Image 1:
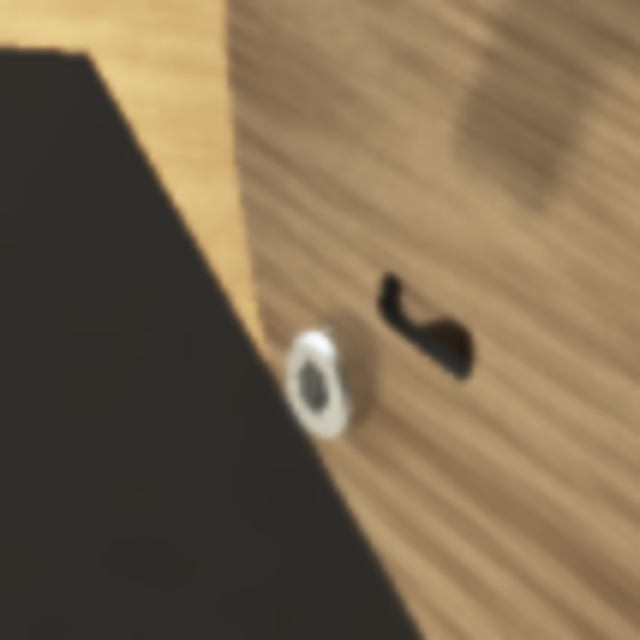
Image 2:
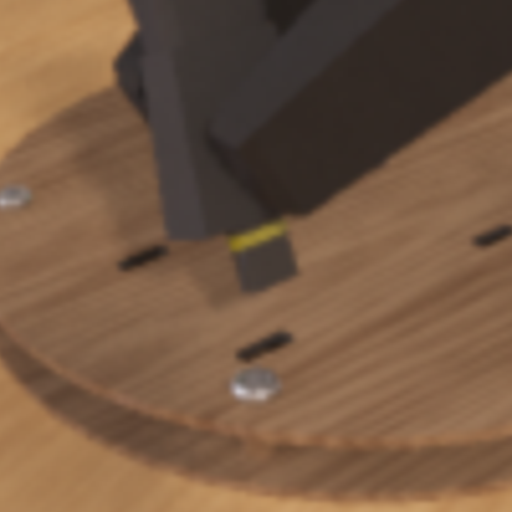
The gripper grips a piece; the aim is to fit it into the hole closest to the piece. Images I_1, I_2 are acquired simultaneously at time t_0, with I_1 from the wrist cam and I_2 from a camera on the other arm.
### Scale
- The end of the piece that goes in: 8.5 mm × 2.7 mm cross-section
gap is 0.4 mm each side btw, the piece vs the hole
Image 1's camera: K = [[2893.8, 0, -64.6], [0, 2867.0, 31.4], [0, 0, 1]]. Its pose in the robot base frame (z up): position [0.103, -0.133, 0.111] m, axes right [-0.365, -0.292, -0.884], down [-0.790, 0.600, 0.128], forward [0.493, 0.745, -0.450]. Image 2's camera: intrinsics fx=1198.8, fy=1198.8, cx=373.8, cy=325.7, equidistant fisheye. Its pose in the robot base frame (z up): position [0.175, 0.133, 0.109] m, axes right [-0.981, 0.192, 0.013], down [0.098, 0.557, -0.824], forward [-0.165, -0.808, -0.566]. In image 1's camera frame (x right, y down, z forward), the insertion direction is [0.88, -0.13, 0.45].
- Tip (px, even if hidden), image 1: [228, 411]
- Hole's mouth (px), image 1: [425, 326]
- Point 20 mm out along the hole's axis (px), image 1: [133, 388]
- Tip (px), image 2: [271, 285]
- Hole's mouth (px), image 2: [265, 346]
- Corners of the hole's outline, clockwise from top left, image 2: [231, 353], [283, 328], [298, 339], [246, 364]
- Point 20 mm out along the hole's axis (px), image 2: [259, 222]
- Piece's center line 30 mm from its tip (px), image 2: [214, 64]
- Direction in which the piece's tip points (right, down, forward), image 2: [0.23, 0.94, 0.27]
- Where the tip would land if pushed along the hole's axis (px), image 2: [274, 361]
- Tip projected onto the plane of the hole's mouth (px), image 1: [405, 372]
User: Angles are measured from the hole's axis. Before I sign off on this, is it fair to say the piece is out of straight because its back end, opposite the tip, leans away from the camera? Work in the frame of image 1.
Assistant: No
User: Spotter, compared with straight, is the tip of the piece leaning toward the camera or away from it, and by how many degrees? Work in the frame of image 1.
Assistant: Away from the camera, 15°
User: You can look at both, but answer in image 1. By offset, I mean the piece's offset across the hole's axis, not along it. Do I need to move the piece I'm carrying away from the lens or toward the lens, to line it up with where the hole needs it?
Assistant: I need to move it toward the lens.
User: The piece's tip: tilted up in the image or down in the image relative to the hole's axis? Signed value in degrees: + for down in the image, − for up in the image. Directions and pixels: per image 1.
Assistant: 18
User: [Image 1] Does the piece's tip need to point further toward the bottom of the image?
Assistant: No
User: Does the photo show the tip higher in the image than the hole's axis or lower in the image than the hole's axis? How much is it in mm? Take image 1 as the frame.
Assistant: Lower, 2.4 mm
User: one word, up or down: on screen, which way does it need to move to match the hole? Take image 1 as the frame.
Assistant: up
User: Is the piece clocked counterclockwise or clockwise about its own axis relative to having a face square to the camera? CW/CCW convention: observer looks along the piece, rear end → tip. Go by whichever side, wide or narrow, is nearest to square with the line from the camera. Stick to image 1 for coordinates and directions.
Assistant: Clockwise
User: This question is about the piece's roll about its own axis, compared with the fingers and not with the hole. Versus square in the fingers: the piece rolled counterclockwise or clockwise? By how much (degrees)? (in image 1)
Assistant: Counterclockwise, 1 degree
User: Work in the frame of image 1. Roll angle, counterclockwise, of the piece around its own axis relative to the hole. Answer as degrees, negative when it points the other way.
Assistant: 1
